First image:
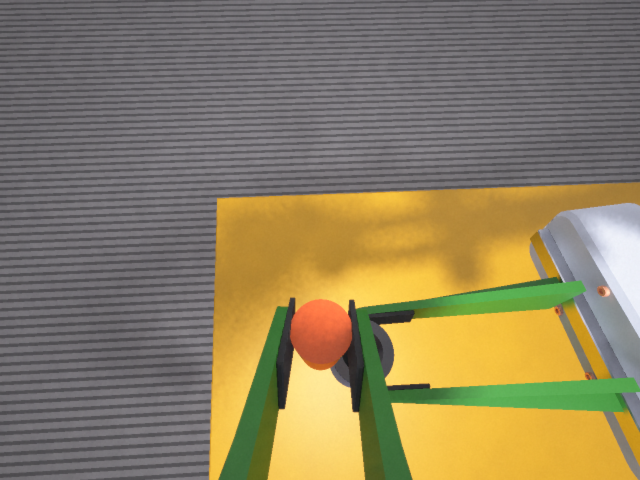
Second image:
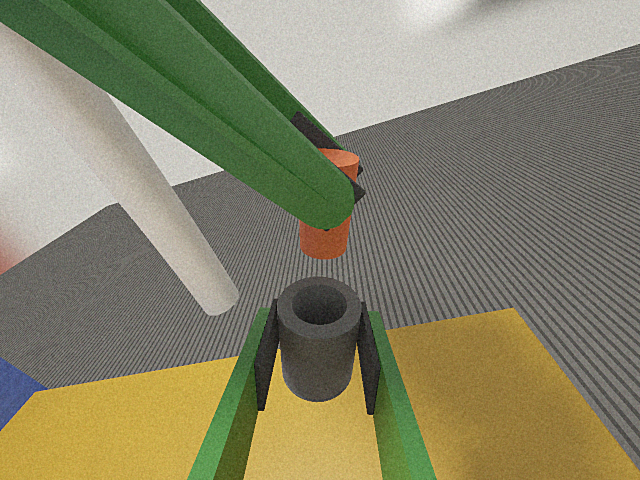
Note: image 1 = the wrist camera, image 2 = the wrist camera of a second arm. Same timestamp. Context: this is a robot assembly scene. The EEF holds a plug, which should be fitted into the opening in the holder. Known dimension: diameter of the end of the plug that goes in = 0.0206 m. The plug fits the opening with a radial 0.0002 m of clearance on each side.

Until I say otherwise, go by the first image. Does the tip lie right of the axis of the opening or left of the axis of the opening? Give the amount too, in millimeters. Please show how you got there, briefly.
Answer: Tip at [320, 347], opening at [362, 350]
Gap along the axis ≈ 12.4 mm
Pushed straight in, it lands at [320, 351]
Its miss has a component of 41.4 px left
Scale that way ≈ 1.99 px/mm
Offset = 41.4 / 1.99 = 20.8 mm
So: left, 20.8 mm

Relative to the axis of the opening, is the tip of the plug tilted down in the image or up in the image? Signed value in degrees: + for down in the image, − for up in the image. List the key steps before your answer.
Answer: Tip at [320, 347]
30 mm back along its center line: [321, 334]
If it were straight, that would be at [320, 334]
The difference has a component of 1.0 px up in the image
At about 2.81 px/mm, that's 1.0 / 2.81 = 0.4 mm
Its rear end leans asin(0.4 / 30) = 1° that way, so its tip points down in the image
So: +1
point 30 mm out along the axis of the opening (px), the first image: [371, 340]
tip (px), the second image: [323, 245]
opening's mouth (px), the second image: [319, 303]
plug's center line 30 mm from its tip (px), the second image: [326, 177]
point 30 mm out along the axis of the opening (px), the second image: [321, 235]
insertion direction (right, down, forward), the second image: [-0.03, 0.84, 0.54]
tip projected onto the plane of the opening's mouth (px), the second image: [322, 269]
